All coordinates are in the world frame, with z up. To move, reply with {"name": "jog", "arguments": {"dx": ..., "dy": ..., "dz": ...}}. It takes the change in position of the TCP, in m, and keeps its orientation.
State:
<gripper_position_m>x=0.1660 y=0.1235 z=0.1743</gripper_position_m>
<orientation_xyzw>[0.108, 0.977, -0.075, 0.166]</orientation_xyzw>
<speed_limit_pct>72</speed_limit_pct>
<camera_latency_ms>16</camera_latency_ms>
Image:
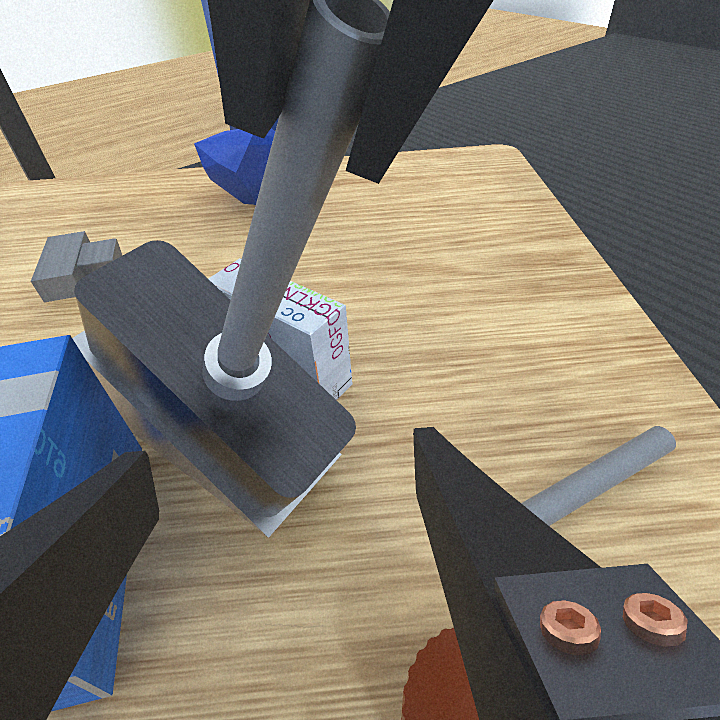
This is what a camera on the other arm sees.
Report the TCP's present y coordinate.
0.1235
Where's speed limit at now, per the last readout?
72%
